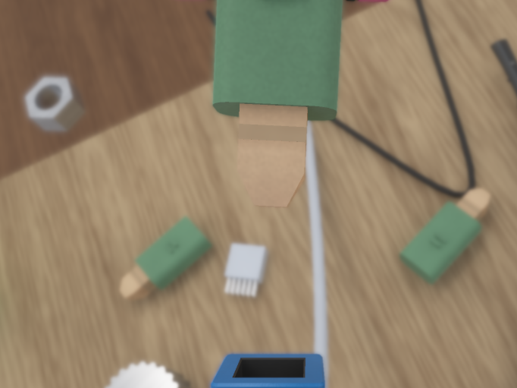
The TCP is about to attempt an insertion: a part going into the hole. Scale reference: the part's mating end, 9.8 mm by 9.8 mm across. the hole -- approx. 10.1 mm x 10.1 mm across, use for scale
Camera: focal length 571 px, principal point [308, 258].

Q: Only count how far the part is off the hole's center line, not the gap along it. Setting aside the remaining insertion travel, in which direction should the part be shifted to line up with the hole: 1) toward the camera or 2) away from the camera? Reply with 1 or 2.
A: 1

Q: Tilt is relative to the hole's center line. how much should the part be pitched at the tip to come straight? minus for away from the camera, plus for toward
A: -3°

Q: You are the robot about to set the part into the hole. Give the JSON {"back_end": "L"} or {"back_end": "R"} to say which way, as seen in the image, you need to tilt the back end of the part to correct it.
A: {"back_end": "L"}

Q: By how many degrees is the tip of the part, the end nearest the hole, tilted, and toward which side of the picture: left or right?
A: 3° to the left
